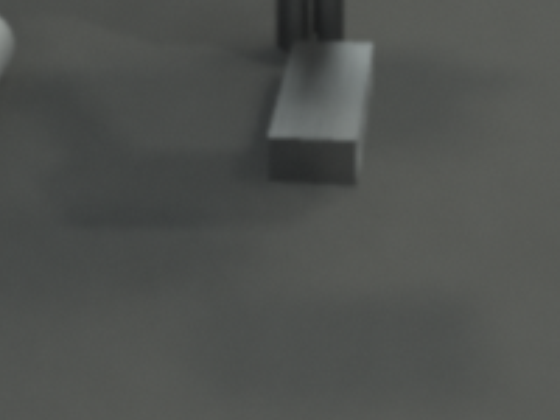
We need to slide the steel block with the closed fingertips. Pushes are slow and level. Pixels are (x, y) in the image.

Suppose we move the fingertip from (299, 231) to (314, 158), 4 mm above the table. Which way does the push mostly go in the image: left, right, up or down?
up

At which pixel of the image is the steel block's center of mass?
(323, 109)

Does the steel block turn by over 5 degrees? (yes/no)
no
